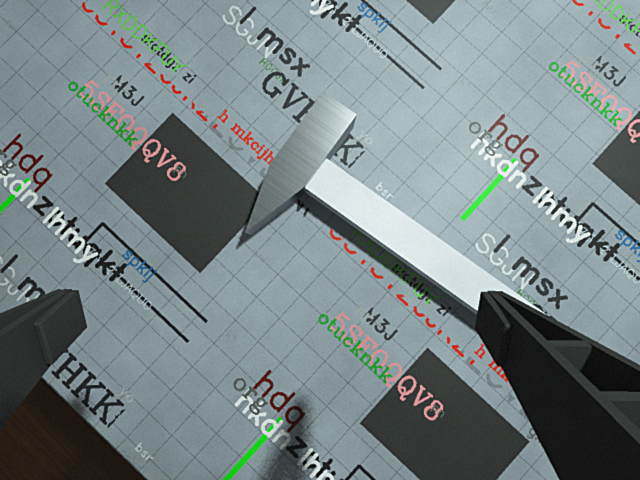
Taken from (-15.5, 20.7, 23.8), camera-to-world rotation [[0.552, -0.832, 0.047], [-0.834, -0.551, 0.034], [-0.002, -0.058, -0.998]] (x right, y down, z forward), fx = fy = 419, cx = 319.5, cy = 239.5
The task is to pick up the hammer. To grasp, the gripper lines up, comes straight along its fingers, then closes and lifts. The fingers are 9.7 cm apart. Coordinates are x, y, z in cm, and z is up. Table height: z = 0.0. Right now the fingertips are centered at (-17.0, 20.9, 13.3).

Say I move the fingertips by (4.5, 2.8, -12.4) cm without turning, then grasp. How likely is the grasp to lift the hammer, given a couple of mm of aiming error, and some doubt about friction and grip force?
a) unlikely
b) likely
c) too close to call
a
